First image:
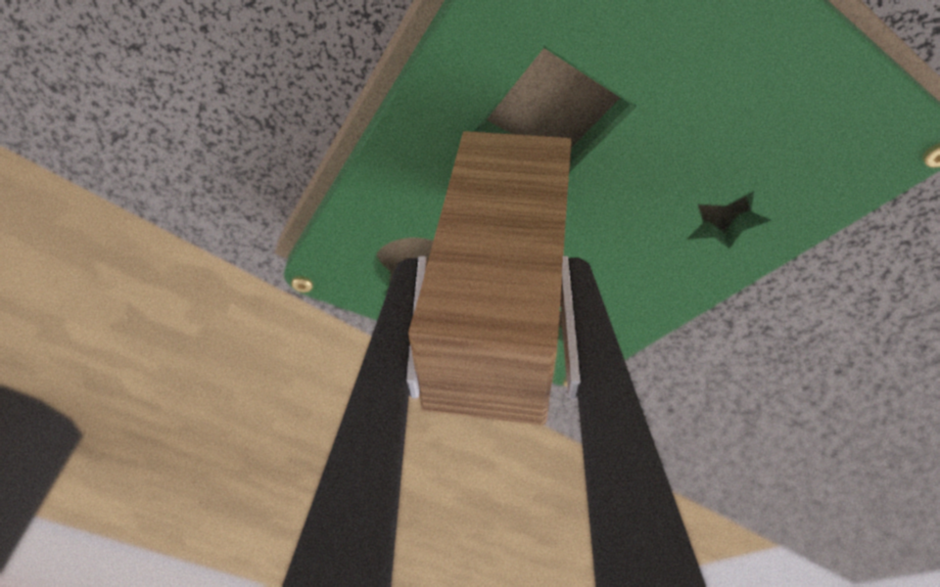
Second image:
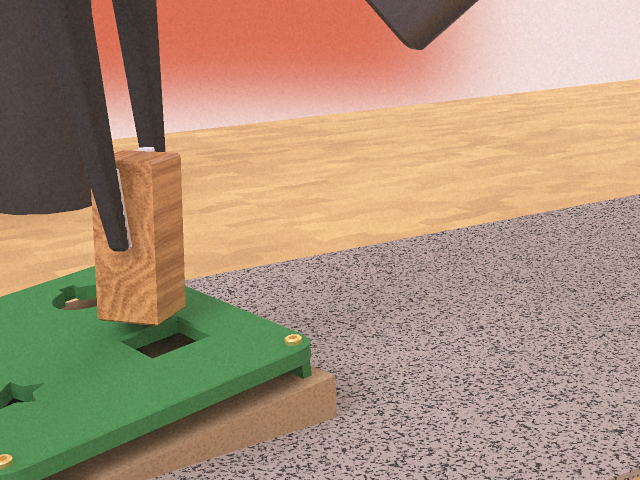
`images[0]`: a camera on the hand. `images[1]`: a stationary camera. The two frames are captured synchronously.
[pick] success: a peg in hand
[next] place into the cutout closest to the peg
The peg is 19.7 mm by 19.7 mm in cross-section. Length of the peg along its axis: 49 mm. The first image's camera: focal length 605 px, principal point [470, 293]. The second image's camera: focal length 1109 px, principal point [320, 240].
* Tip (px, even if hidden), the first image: [515, 175]
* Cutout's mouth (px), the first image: [553, 119]
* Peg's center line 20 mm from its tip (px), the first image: [504, 246]
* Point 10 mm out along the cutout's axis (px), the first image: [556, 154]
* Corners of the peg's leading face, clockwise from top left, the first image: [468, 132], [566, 139], [558, 214], [470, 208]
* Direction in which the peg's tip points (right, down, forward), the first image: [0.15, -0.74, 0.65]
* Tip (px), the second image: [142, 314]
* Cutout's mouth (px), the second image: [165, 336]
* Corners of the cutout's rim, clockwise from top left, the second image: [119, 339], [176, 317], [211, 334], [153, 356]
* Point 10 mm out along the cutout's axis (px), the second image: [160, 305]
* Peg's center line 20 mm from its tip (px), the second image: [139, 250]
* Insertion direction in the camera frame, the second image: [0.11, 0.94, 0.32]
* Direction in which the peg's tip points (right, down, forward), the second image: [0.00, 0.97, 0.23]
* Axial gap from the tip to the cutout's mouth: 0.4 cm
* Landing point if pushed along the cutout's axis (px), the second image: [144, 326]
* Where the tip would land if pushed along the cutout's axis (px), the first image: [514, 162]
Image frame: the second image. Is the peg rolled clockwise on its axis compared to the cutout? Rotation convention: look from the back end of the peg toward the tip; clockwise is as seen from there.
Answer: No
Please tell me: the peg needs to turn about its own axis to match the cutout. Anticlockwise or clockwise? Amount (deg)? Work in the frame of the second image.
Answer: Clockwise, 34.2°
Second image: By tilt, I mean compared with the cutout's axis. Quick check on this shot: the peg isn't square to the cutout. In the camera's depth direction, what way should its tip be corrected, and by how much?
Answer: Away from the camera, 4.2°
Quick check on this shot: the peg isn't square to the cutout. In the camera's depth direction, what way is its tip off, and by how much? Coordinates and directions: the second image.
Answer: Toward the camera, 4.2°
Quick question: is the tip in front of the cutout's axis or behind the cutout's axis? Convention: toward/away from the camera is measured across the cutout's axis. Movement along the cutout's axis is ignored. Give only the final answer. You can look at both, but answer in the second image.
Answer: Behind
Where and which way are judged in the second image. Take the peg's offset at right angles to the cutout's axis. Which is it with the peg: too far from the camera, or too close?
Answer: Too far from the camera, 11 mm.
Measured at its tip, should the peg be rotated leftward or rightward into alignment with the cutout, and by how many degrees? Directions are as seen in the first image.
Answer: Leftward, 6.6°
